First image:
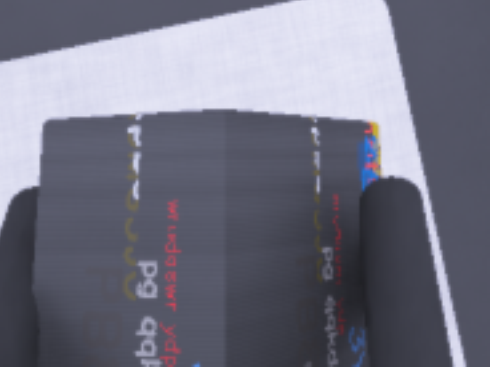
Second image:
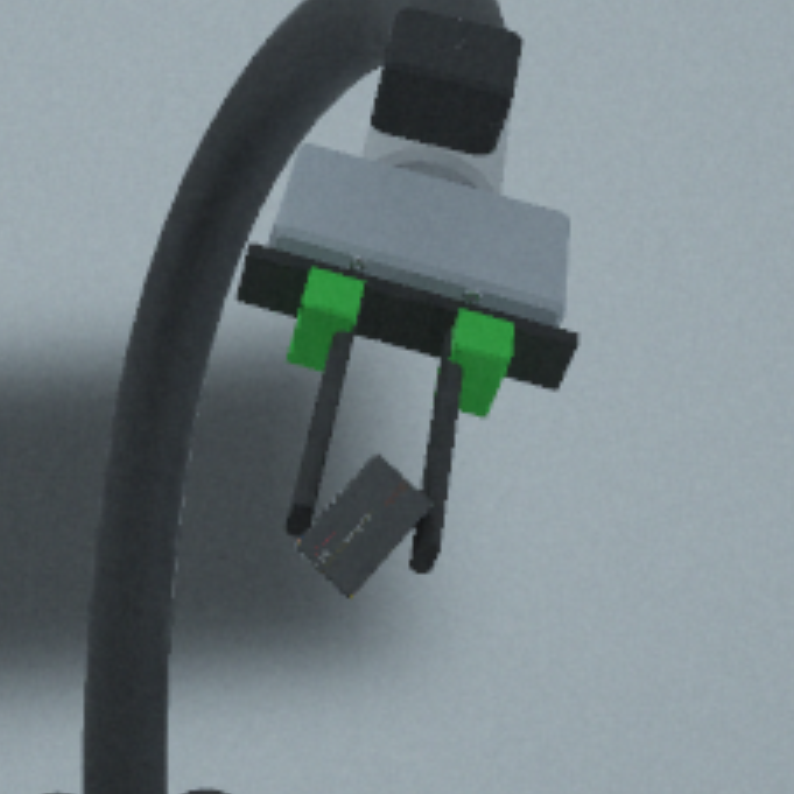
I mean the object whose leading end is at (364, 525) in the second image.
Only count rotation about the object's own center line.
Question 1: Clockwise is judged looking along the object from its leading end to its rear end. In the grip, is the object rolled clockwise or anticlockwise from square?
Clockwise
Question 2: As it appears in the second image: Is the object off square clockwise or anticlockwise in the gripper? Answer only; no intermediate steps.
Clockwise
